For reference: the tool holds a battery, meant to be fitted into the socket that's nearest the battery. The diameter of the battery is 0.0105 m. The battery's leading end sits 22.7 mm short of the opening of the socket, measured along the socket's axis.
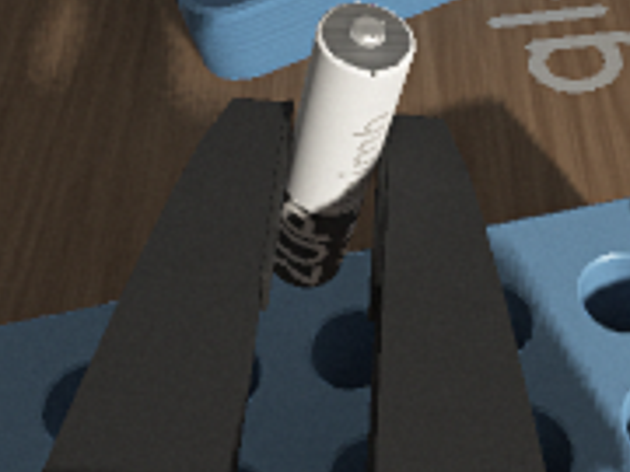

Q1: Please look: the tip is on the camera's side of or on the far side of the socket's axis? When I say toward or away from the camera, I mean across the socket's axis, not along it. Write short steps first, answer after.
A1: Tip at (304, 255), socket at (352, 347)
Gap along the axis ≈ 22.7 mm
Pushed straight in, it lands at (331, 338)
Its miss has a component of 15.1 px away from the camera
Scale that way ≈ 5.75 px/mm
Offset = 15.1 / 5.75 = 2.6 mm
=> far side
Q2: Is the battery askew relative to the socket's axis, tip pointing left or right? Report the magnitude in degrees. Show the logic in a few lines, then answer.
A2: Tip at (304, 255)
30 mm back along its center line: (342, 119)
If it were straight, that would be at (255, 109)
The difference has a component of 79.6 px right
At about 8.71 px/mm, that's 79.6 / 8.71 = 9.1 mm
Its top leans asin(9.1 / 30) = 18° that way, so its tip points left
=> 18° left
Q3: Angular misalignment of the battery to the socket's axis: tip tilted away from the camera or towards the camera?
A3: away
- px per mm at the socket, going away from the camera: 5.8
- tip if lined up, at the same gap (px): (327, 264)
